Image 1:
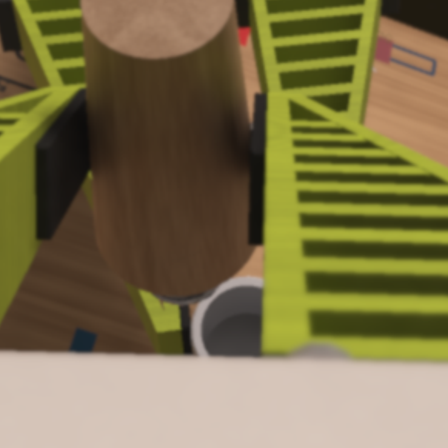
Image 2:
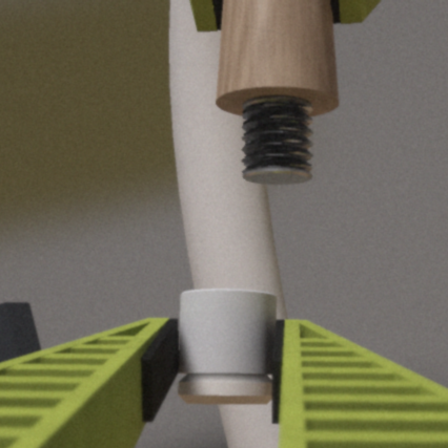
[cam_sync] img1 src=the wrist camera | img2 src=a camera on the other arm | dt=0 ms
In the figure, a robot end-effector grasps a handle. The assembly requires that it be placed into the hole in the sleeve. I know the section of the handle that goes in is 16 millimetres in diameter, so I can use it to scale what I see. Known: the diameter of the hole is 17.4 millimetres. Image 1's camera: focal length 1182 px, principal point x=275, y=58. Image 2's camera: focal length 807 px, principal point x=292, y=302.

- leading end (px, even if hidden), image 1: x=183, y=265
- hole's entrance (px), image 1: x=246, y=329
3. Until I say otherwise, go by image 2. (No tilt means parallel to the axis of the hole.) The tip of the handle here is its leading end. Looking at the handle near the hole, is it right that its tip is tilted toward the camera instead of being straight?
No
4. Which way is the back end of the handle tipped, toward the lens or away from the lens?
Toward the lens
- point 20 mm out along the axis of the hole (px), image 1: x=246, y=292
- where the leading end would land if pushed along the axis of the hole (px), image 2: x=275, y=292
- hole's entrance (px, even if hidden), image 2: x=228, y=294
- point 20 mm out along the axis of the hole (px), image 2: x=230, y=206
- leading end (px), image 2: x=277, y=179
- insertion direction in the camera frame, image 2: [-0.01, 0.99, -0.11]
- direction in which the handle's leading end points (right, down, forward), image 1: [-0.02, 0.59, 0.81]
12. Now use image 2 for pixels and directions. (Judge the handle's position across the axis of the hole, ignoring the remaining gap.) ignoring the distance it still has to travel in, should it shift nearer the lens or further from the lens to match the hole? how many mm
further from the lens, 5.0 mm
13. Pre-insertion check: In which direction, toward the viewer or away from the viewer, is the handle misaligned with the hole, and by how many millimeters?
Toward the viewer, 5.0 mm
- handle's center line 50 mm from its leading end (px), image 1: x=167, y=102
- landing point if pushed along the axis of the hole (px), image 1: x=189, y=312
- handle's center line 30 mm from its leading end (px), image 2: x=277, y=43
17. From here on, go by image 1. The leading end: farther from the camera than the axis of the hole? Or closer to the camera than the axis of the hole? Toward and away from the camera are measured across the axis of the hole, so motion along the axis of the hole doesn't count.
farther
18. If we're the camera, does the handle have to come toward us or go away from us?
toward us
